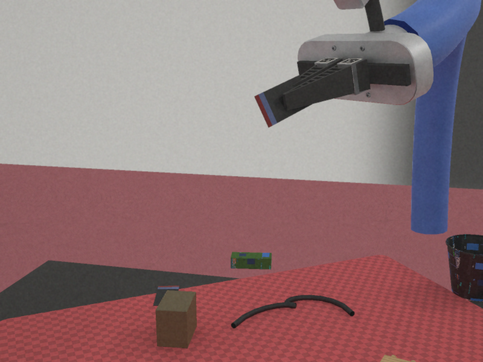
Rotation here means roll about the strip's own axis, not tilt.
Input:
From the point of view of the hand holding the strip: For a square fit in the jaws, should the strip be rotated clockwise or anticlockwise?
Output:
anticlockwise

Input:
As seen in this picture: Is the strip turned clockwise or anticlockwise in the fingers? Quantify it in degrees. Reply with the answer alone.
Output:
anticlockwise, 19 degrees

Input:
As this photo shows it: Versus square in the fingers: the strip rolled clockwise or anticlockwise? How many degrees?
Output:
anticlockwise, 19 degrees
